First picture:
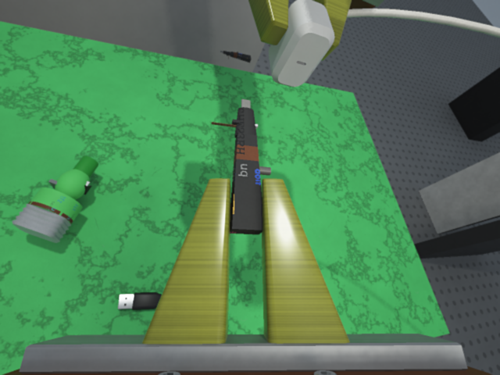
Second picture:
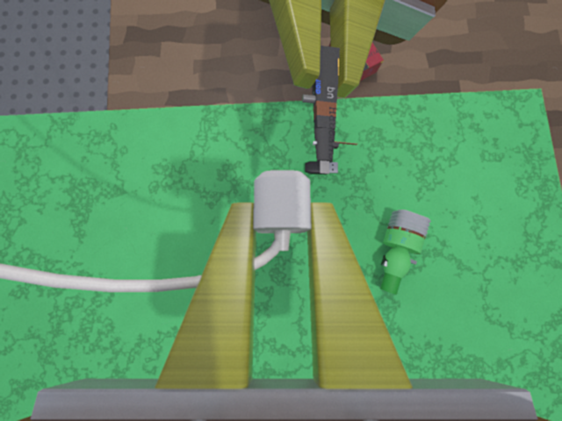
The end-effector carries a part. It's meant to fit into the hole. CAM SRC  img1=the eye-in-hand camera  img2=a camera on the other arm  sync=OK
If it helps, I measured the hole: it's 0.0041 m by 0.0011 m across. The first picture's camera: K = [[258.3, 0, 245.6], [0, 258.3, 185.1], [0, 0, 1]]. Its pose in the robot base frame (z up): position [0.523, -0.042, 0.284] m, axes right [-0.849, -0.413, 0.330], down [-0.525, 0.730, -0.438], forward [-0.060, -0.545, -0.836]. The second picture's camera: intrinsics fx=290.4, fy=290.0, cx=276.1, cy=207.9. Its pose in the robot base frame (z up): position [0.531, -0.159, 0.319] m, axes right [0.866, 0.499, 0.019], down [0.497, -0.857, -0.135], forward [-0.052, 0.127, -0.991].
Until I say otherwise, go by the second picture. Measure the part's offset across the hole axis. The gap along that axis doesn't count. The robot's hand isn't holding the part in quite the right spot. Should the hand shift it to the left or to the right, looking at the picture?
It should shift it to the left.
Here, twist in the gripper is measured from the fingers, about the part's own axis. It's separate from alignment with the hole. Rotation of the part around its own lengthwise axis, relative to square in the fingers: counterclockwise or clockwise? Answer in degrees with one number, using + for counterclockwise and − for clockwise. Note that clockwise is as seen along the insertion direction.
-12
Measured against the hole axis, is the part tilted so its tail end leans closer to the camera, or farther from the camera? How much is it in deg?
farther, 4 deg
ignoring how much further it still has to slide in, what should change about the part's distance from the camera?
make it closer
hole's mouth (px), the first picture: (301, 63)
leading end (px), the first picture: (245, 100)
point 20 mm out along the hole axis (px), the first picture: (310, 102)
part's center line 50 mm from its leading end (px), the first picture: (246, 220)
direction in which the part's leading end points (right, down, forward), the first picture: [0.00, -0.92, 0.38]
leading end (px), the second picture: (324, 173)
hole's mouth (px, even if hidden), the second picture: (281, 180)
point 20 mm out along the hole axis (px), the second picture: (281, 121)
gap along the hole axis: 7.3 mm
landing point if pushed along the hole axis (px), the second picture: (325, 191)
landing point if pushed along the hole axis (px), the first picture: (244, 87)
